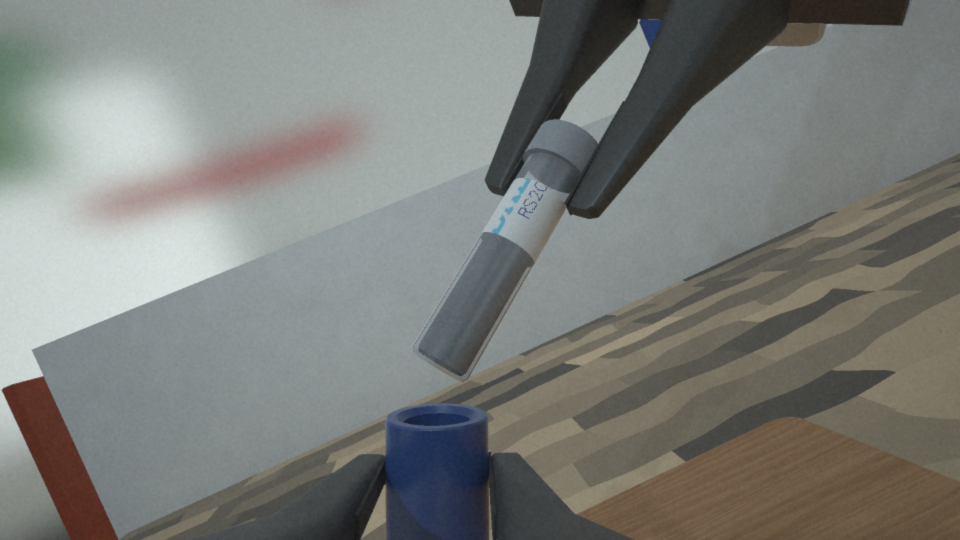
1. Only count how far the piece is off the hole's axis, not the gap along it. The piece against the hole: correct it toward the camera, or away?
away

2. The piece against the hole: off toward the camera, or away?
toward the camera

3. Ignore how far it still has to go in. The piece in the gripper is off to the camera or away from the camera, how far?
To the camera, 3 mm.

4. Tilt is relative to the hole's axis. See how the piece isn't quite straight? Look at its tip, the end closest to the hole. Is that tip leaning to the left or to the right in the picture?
Left

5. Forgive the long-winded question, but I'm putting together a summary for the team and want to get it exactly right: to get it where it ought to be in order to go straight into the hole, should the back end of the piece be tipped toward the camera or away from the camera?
Toward

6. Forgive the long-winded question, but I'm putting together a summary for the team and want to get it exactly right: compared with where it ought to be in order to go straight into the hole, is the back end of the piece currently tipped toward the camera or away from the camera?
Away

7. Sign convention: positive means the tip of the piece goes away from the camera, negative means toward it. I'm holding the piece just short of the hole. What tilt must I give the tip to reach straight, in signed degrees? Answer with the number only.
13
